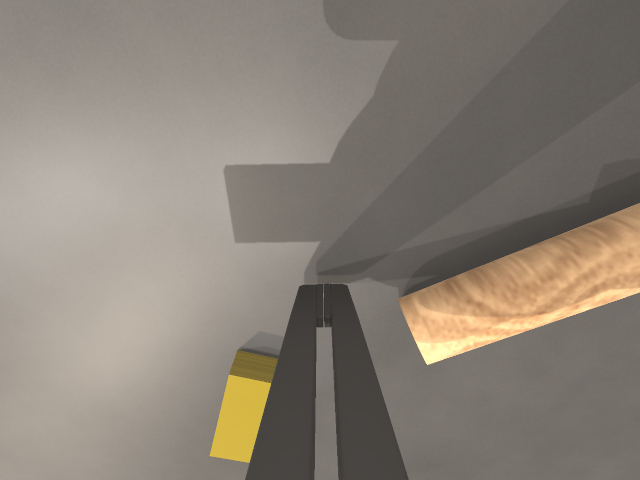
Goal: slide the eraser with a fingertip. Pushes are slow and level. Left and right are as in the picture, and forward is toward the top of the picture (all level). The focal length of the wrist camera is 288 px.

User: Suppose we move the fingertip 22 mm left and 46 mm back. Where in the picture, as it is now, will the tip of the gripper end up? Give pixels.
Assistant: (269, 379)

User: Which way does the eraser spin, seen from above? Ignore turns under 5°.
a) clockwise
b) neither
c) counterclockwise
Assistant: b
